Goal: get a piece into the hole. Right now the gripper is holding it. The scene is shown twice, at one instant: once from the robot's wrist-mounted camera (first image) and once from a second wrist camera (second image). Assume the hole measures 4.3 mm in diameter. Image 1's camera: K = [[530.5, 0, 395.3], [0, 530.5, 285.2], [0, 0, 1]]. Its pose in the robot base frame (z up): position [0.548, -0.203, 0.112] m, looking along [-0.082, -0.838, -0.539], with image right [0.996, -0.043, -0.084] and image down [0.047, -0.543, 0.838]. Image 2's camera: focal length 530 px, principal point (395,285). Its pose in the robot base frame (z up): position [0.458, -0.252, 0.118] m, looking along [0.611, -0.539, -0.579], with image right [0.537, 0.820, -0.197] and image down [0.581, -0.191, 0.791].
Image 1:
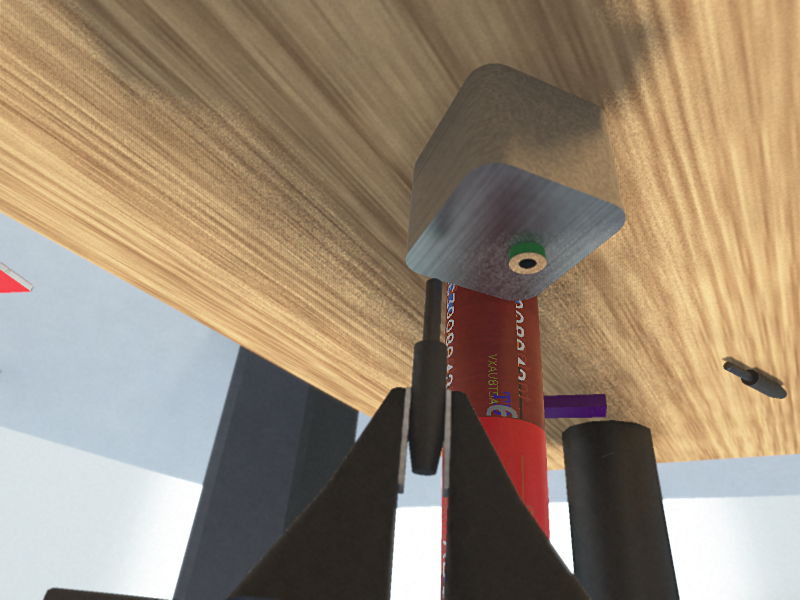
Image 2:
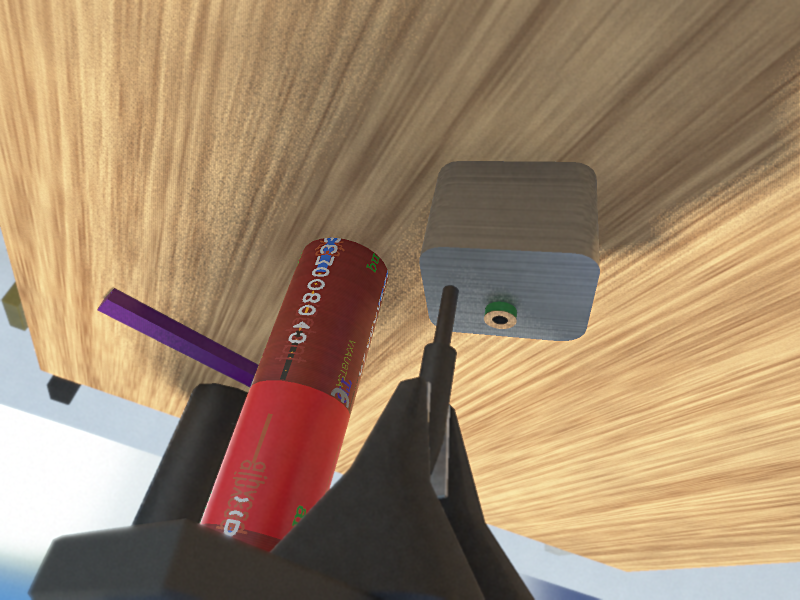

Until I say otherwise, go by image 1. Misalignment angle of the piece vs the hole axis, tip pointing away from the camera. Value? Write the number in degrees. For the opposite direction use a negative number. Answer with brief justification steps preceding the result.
Tip at (434,281)
30 mm back along its center line: (428,397)
If it were straight, that would be at (428,397)
The difference has a component of 0.0 px further from the camera
At about 1.77 px/mm, that's 0.0 / 1.77 = 0.0 mm
Its rear end leans asin(0.0 / 30) = 0° that way
So: 0

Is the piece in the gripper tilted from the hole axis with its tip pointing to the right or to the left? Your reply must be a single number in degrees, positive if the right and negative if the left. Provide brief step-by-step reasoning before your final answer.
Tip at (434,281)
30 mm back along its center line: (428,397)
If it were straight, that would be at (428,397)
The difference has a component of 0.0 px to the left
At about 4.66 px/mm, that's 0.0 / 4.66 = 0.0 mm
Its rear end leans asin(0.0 / 30) = 0° that way
So: 0

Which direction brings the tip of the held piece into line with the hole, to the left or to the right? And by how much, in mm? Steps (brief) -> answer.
Tip at (434,281), hole at (527,263)
Gap along the axis ≈ 4.6 mm
Pushed straight in, it lands at (435,265)
Its miss has a component of 92.3 px to the left
Scale that way ≈ 4.12 px/mm
Offset = 92.3 / 4.12 = 22.4 mm
So: Right, 22.4 mm
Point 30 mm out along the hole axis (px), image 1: (534,379)
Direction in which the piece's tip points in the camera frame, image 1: [0.08, -0.84, 0.54]
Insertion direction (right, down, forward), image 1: [0.08, -0.84, 0.54]
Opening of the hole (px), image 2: (500,320)
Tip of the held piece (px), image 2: (451,288)
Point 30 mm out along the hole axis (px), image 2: (489,422)
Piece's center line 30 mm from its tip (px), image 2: (432,399)
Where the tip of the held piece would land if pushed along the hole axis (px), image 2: (453,273)
